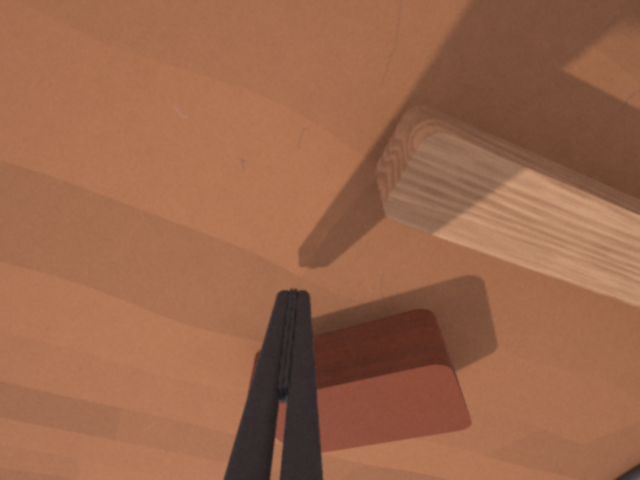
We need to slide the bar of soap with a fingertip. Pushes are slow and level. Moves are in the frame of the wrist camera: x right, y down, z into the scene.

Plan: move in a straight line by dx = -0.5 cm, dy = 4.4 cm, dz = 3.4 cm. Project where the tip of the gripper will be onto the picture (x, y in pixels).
[289, 387]

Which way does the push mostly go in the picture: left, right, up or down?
down

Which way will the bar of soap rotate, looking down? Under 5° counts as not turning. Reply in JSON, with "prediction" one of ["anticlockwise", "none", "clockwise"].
{"prediction": "anticlockwise"}
